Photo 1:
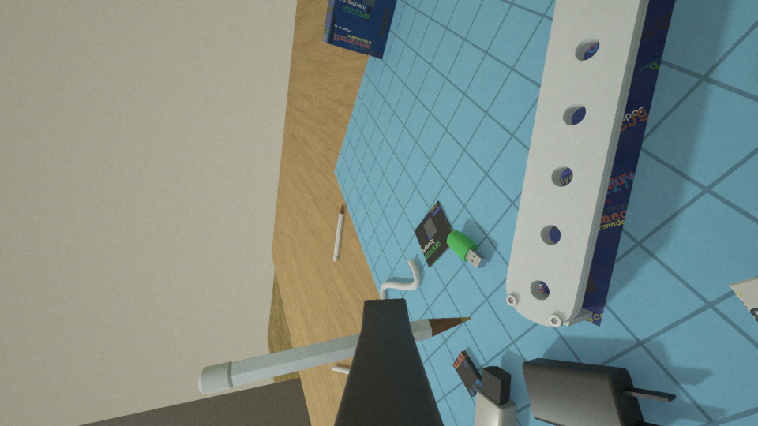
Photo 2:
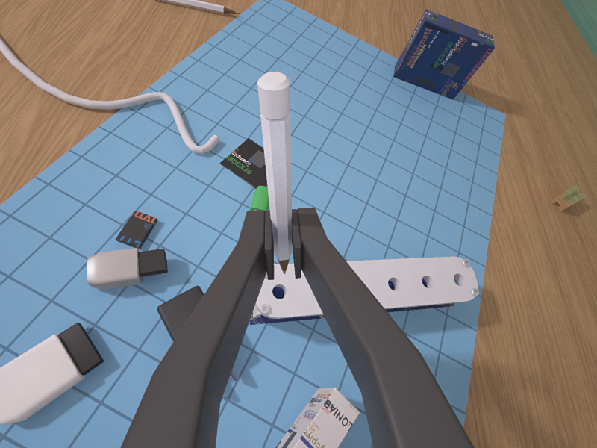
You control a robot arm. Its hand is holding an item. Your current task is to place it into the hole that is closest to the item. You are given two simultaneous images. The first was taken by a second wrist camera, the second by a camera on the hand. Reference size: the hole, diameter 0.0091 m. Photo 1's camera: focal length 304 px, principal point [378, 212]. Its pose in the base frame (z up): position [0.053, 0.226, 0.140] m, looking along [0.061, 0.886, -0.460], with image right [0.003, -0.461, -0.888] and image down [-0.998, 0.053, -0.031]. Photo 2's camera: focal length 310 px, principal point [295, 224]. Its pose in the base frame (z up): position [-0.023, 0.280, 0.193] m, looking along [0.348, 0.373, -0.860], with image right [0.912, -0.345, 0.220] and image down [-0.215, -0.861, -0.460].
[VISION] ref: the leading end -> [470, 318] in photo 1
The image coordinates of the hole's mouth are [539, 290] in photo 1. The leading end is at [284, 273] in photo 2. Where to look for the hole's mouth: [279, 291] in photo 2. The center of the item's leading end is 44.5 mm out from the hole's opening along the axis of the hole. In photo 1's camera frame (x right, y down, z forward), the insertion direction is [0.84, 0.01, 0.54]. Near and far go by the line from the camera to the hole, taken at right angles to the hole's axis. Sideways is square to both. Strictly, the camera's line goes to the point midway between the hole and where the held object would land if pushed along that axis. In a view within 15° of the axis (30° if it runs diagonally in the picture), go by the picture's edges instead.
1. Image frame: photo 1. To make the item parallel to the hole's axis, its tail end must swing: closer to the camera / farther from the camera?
closer
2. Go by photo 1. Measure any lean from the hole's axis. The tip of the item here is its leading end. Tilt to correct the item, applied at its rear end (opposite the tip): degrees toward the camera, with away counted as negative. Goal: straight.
20.2°
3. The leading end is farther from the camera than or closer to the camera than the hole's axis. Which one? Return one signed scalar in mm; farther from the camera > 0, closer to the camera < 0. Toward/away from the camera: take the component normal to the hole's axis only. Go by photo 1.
4.2
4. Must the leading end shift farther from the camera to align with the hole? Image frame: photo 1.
no
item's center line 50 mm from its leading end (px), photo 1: [343, 347]
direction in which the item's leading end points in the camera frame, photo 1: [0.96, -0.13, 0.24]
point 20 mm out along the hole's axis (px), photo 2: [286, 285]
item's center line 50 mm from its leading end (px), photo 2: [280, 204]
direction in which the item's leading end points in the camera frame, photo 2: [0.00, 0.61, 0.79]
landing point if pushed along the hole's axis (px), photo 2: [269, 290]
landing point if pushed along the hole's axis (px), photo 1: [535, 301]
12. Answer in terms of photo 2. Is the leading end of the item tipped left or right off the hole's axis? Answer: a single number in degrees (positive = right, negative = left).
12.9
